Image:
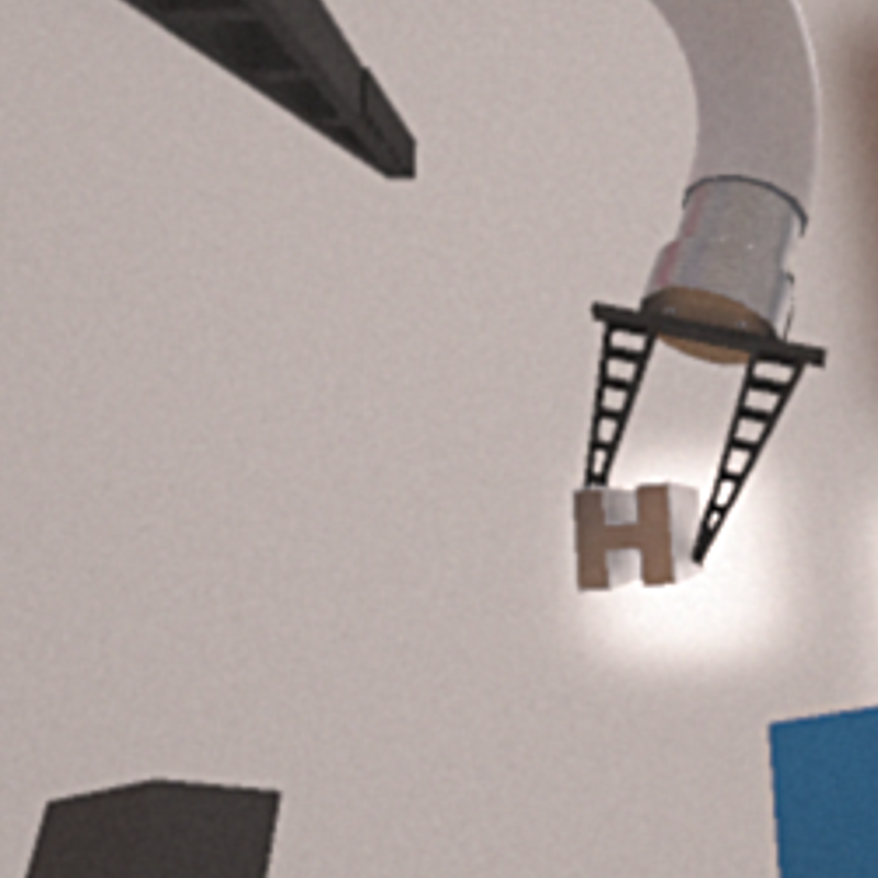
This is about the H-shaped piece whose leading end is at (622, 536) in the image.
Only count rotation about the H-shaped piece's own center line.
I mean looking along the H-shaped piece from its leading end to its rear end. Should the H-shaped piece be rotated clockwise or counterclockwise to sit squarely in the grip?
Clockwise
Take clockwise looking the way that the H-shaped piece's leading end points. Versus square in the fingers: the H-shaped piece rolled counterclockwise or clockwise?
Clockwise
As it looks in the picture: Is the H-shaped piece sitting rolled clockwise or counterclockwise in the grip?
Counterclockwise
